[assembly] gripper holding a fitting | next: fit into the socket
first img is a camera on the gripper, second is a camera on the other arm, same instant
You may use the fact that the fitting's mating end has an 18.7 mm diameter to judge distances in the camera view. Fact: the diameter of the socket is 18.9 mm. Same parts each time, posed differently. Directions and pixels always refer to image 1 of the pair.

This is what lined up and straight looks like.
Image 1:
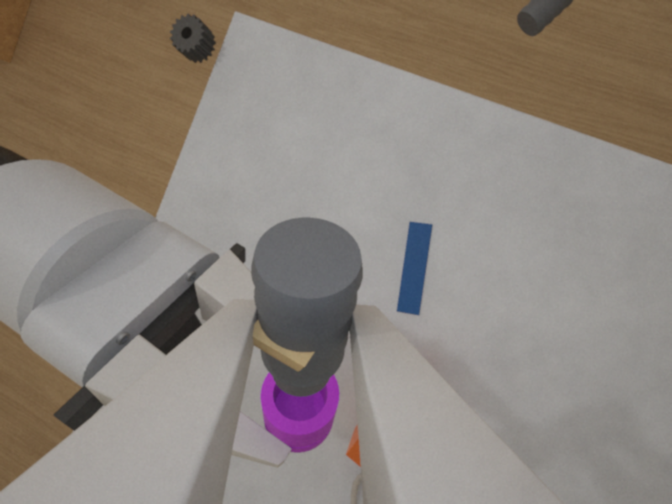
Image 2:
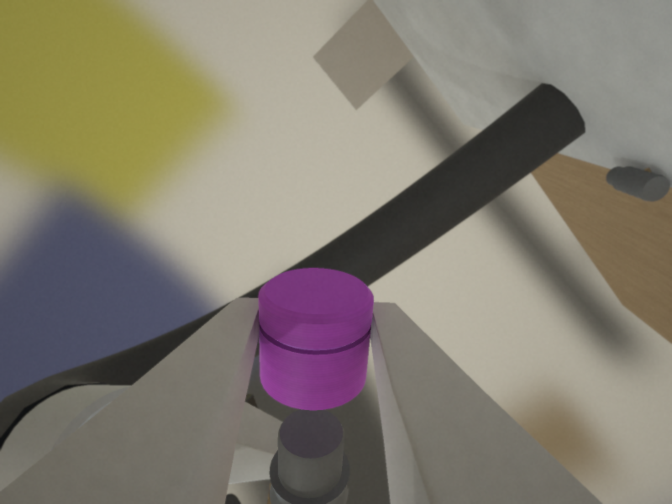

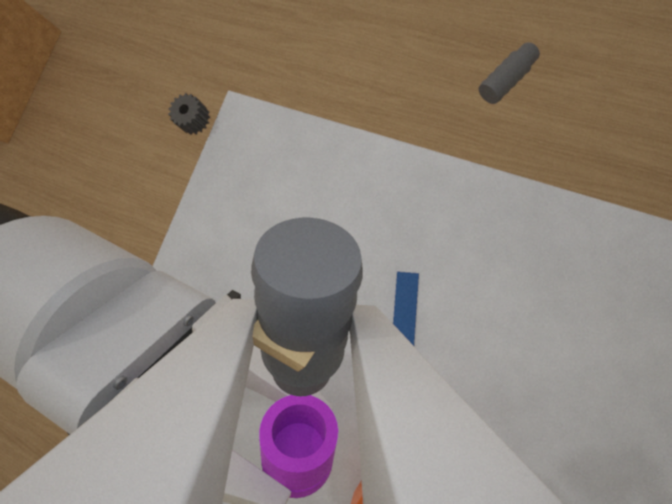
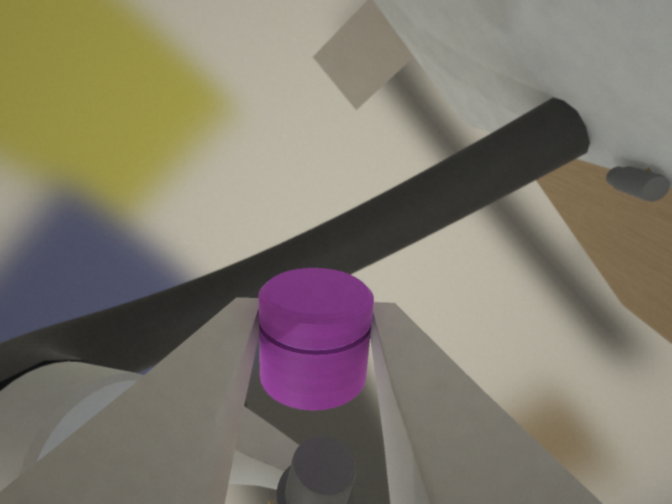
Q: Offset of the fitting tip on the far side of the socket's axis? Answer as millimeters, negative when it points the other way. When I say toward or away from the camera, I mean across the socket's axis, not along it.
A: 4.8
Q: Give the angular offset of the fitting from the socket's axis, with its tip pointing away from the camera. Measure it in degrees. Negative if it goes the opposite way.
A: 10
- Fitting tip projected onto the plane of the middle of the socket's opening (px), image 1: [299, 416]

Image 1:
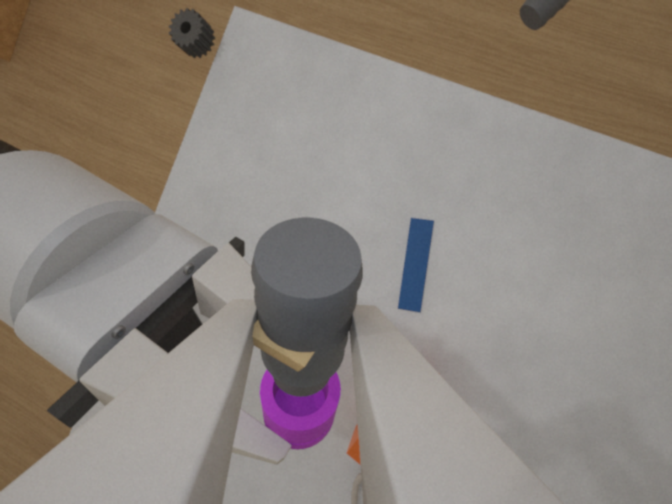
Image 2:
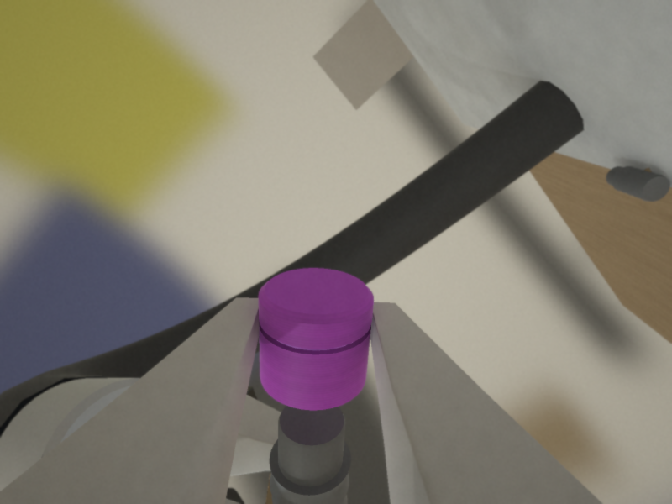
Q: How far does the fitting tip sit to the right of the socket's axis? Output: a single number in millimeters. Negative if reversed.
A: 0.0
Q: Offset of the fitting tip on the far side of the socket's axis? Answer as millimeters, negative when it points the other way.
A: 0.0
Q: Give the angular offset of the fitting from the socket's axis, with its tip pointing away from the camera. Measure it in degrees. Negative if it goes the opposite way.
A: 0
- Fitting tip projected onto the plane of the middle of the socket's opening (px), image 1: [300, 387]

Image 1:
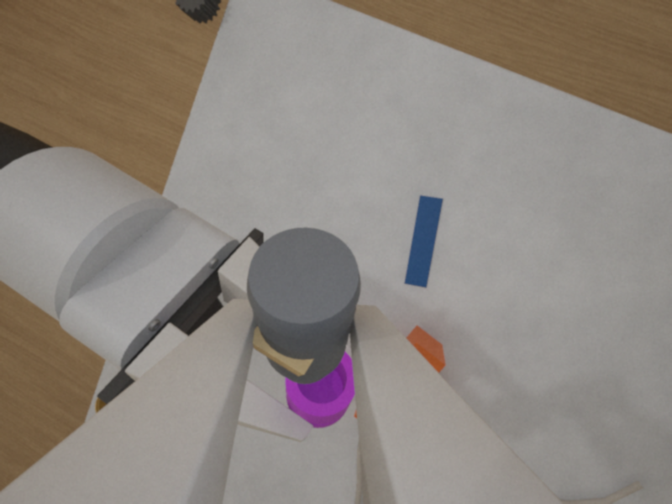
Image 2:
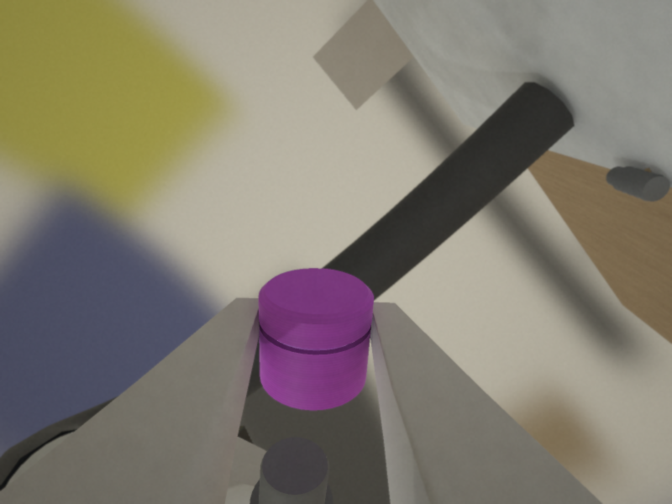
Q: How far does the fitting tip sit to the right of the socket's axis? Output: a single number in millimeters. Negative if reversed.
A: -6.6
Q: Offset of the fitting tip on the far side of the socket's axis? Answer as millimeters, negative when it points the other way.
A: -1.5
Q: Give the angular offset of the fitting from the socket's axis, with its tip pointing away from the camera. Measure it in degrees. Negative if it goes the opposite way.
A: 3
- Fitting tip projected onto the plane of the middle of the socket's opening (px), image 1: [303, 378]
